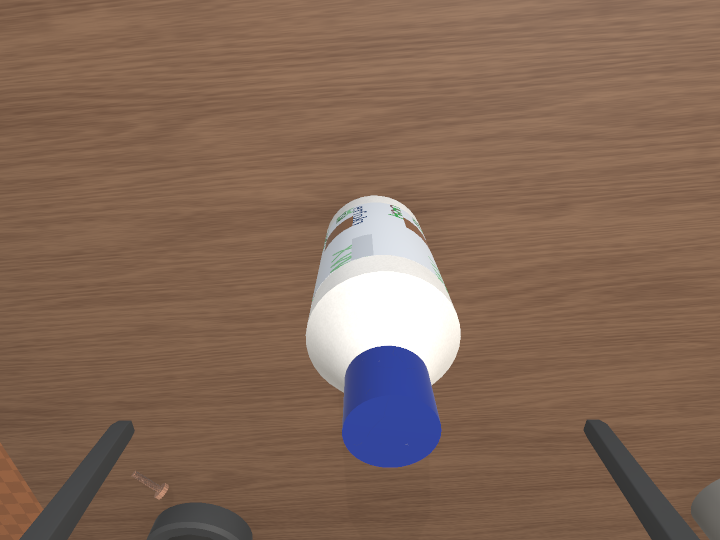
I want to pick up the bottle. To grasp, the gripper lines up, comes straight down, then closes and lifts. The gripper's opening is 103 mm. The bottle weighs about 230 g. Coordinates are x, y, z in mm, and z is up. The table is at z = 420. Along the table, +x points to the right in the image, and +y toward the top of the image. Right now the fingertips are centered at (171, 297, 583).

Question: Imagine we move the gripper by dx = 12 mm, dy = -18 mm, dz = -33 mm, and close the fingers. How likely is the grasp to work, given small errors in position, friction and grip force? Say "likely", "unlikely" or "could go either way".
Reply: likely

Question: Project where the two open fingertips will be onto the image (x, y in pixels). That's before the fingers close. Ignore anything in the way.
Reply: (236, 387) and (555, 387)

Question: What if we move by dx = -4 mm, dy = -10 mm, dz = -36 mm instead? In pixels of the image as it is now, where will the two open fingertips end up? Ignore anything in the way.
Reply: (184, 361) and (505, 360)

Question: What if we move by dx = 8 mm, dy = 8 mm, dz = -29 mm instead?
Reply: (207, 326) and (567, 326)
